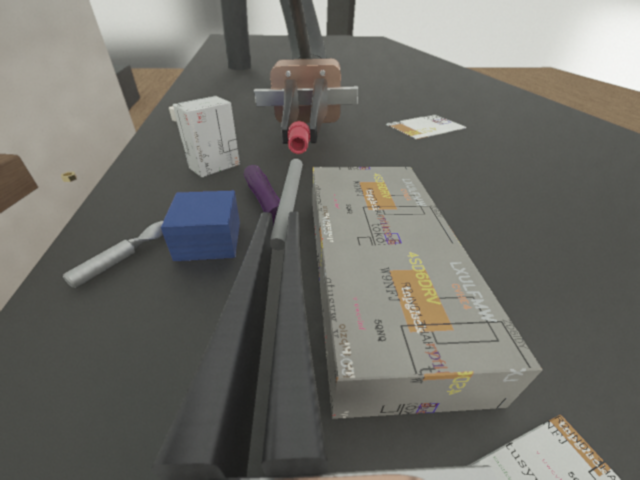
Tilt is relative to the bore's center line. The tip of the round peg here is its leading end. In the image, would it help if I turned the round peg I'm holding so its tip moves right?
No
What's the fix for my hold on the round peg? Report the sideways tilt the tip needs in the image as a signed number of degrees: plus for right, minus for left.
-3°
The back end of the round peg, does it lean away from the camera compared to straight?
Yes
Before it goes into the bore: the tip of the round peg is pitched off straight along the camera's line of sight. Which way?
Toward the lens
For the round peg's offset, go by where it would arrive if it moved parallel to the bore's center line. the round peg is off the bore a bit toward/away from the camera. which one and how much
away, 1.9 mm
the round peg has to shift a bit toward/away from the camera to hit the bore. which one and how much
toward, 1.9 mm
